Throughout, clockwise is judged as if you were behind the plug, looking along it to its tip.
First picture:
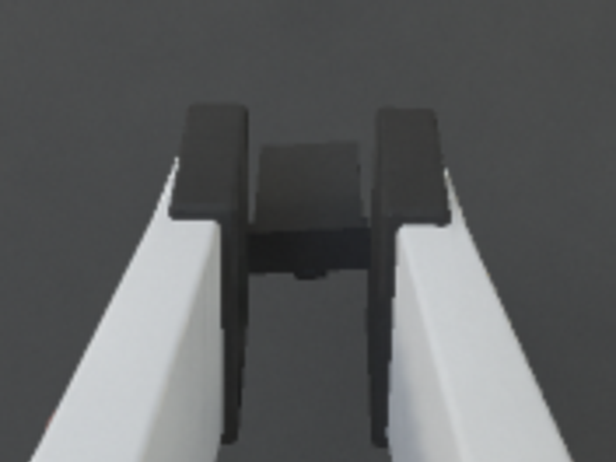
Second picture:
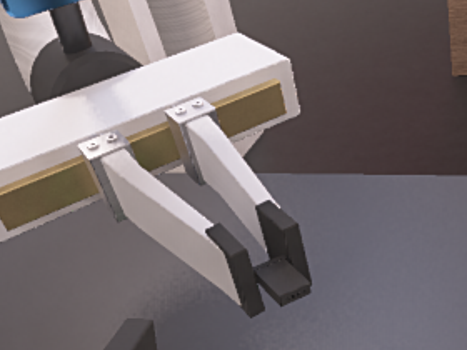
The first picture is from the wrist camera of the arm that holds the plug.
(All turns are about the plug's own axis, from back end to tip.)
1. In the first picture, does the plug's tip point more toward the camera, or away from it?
Away
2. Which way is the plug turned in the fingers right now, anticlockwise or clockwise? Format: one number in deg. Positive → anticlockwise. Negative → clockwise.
5
